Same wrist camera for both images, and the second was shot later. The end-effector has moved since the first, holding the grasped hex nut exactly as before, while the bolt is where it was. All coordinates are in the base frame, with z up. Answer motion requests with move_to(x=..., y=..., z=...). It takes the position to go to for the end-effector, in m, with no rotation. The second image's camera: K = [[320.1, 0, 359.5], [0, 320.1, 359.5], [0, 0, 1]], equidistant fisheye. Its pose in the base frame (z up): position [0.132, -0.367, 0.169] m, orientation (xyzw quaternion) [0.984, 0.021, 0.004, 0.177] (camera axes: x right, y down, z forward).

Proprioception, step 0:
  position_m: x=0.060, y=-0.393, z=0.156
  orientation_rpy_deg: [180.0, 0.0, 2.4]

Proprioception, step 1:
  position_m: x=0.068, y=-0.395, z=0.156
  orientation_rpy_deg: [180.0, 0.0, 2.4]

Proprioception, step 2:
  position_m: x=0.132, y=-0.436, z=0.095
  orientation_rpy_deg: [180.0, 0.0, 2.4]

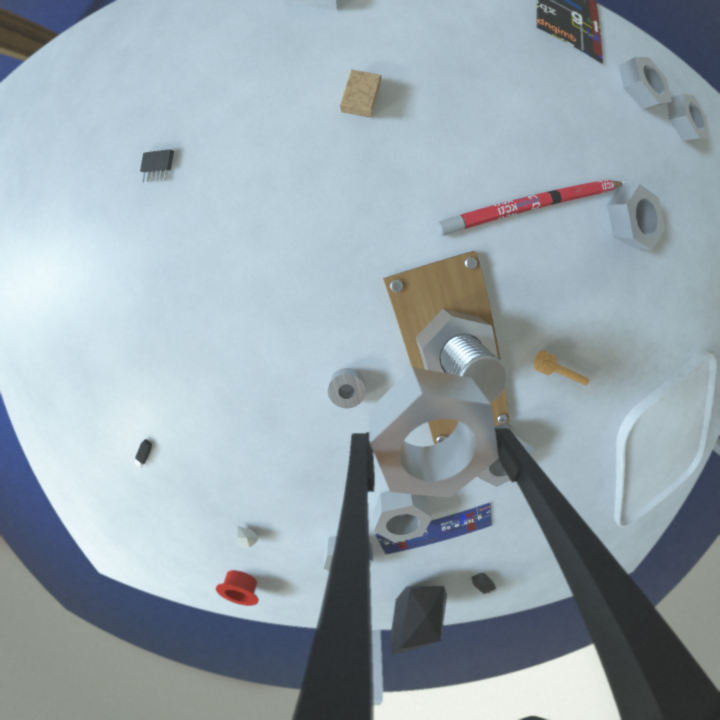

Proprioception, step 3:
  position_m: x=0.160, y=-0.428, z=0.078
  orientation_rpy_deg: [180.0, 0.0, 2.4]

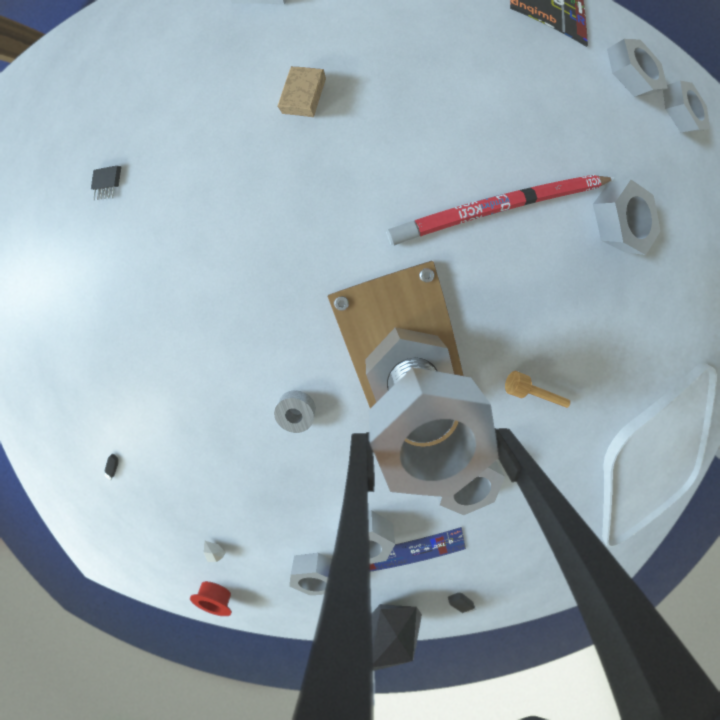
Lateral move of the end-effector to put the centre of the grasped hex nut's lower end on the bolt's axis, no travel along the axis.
move_to(x=0.160, y=-0.428, z=0.078)
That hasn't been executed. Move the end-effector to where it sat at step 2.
move_to(x=0.132, y=-0.436, z=0.095)
